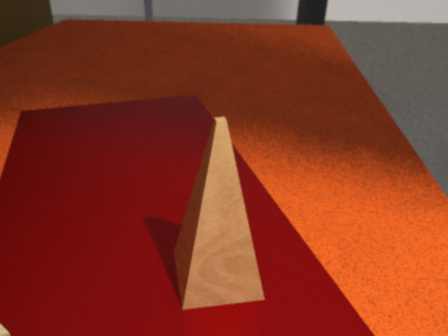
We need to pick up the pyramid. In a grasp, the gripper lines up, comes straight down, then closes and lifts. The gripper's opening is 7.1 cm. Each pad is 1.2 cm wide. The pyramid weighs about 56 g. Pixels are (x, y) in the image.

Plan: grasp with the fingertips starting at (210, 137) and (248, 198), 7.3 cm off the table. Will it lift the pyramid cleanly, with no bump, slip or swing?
Yes
